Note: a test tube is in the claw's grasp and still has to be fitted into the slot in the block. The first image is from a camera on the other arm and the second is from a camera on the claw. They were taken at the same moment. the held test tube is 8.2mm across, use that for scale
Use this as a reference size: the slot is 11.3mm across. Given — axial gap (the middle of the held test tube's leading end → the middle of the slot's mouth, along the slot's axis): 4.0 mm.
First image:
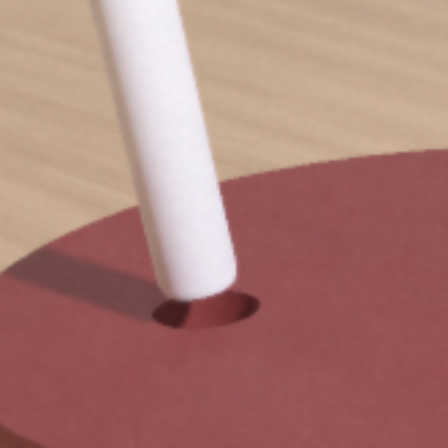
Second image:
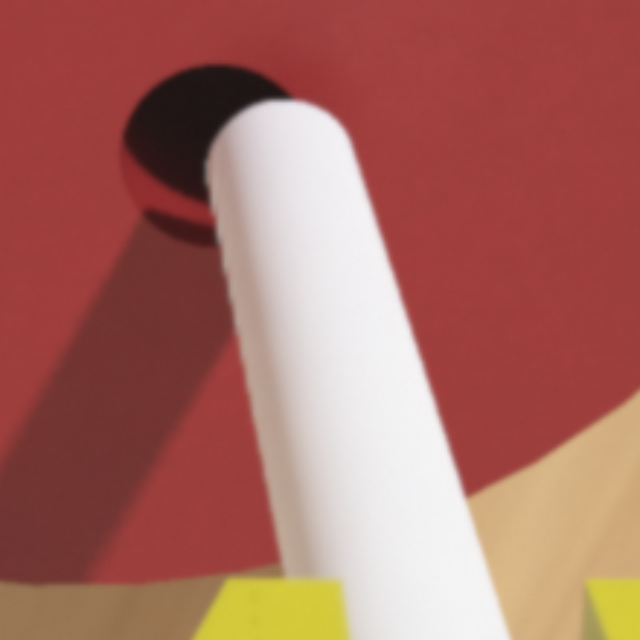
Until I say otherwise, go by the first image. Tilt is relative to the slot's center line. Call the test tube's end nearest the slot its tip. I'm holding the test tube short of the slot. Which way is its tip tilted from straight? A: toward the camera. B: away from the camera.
B

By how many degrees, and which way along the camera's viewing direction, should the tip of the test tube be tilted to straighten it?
1.9° toward the camera

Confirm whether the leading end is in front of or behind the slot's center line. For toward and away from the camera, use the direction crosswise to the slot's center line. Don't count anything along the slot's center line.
in front

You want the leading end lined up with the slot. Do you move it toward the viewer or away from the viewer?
away
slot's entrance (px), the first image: x=206, y=309
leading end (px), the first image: x=199, y=284
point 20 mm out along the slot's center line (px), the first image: x=184, y=120
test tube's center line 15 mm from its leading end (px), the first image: x=166, y=144
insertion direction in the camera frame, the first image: [0.08, 0.88, 0.46]
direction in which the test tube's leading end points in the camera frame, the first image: [0.19, 0.85, 0.50]
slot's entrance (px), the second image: x=217, y=157
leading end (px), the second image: x=278, y=161
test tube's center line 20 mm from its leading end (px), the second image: x=321, y=328
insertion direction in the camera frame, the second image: [0.00, -0.39, 0.92]
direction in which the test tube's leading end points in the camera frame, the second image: [-0.08, -0.46, 0.88]
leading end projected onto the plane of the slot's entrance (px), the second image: x=276, y=138
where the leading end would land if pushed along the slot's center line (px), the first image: x=203, y=321
